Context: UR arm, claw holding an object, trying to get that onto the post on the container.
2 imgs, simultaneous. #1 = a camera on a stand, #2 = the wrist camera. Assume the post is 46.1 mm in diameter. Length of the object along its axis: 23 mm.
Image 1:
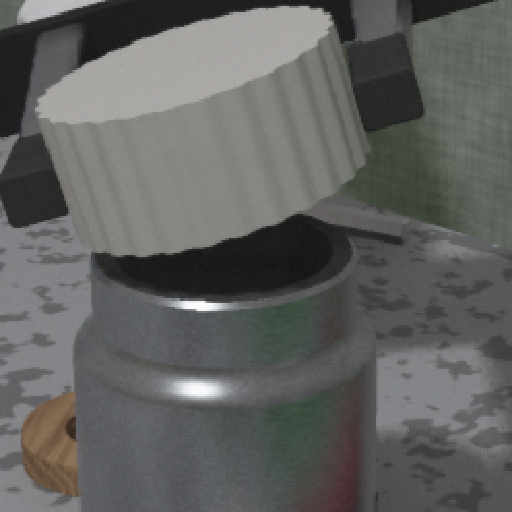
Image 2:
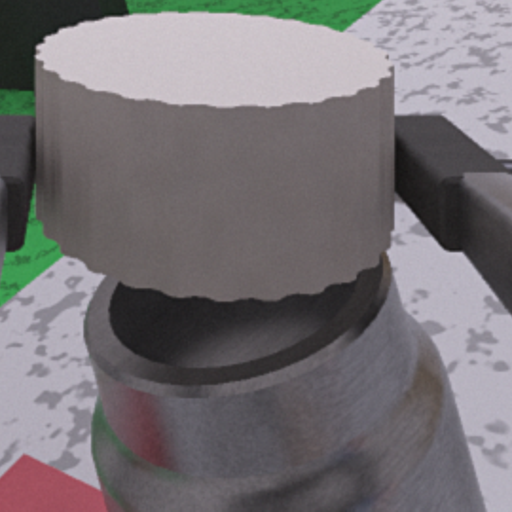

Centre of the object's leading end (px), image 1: (223, 187)
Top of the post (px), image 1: (224, 250)
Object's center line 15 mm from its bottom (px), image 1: (197, 105)
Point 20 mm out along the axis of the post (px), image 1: (222, 139)
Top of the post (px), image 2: (230, 279)
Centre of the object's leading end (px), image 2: (209, 204)
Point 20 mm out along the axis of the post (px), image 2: (194, 149)
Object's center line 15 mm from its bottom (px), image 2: (209, 103)
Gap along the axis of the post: 11.5 mm
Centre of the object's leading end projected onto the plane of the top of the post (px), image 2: (230, 278)
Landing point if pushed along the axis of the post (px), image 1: (224, 250)

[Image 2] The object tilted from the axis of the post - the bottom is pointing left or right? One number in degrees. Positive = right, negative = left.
-16

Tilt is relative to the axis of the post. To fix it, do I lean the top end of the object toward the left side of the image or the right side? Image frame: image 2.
Left side

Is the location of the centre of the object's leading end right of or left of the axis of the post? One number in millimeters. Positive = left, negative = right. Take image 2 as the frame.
0.0
